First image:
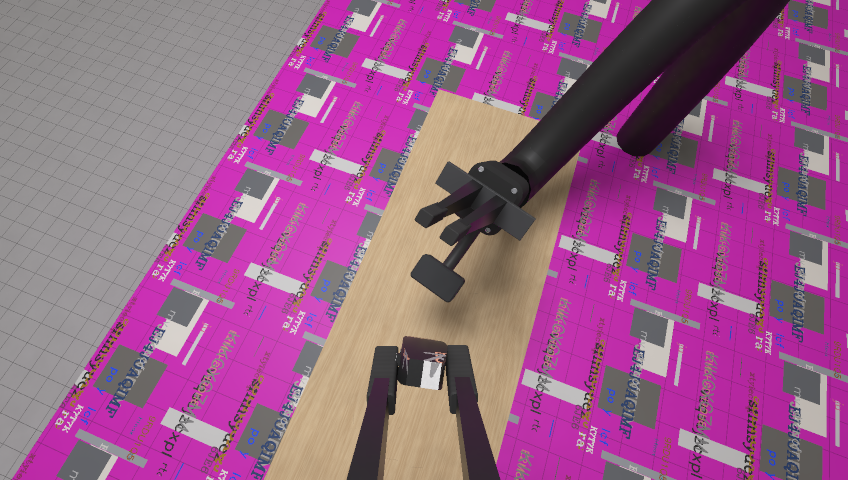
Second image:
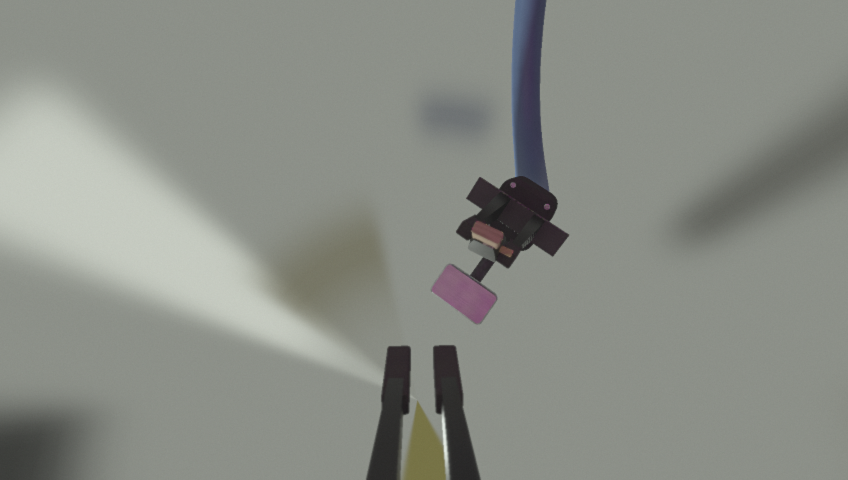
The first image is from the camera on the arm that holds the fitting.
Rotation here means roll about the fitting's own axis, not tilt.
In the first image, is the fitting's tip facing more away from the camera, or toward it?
Away

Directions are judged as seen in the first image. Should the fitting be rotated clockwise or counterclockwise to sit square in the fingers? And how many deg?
Counterclockwise, 9°

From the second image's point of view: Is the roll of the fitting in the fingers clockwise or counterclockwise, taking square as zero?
Counterclockwise
